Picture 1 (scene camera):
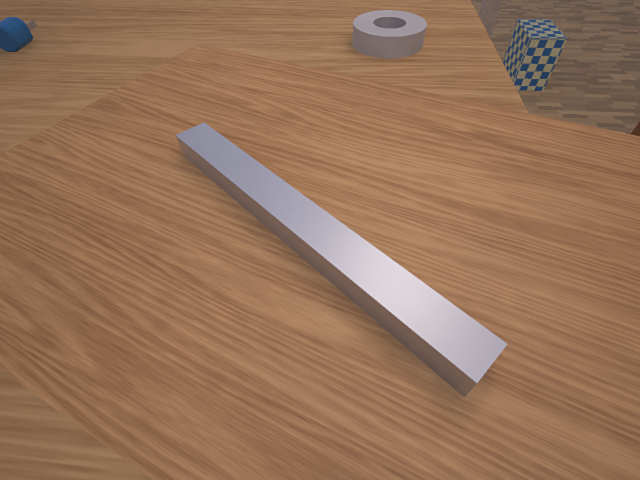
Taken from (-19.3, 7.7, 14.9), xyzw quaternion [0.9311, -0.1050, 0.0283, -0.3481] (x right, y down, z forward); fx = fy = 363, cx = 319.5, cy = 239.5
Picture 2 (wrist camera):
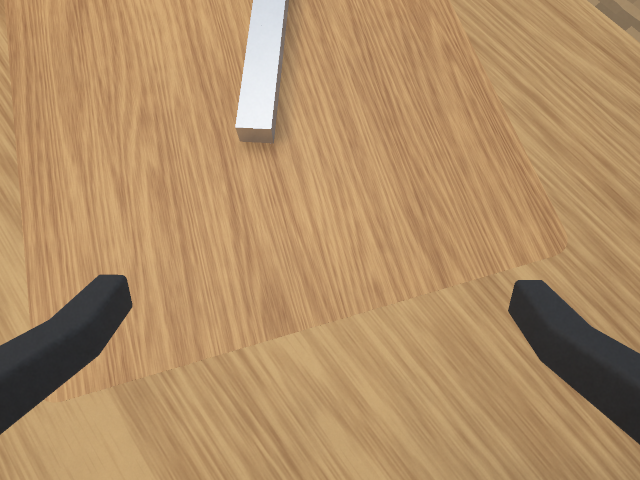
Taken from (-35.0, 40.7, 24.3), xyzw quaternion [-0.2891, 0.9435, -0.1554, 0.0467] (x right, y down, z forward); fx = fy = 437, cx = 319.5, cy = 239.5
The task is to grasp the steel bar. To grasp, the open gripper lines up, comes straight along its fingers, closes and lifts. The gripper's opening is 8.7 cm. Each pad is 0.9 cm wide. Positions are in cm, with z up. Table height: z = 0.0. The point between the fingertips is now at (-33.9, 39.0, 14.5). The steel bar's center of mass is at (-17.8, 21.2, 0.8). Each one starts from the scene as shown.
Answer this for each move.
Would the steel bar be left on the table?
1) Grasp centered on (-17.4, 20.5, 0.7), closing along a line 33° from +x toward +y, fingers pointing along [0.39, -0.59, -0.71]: No
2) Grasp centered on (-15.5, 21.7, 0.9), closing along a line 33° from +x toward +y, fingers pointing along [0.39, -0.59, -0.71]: No
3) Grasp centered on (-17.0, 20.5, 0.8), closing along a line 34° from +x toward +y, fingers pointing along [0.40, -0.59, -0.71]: No
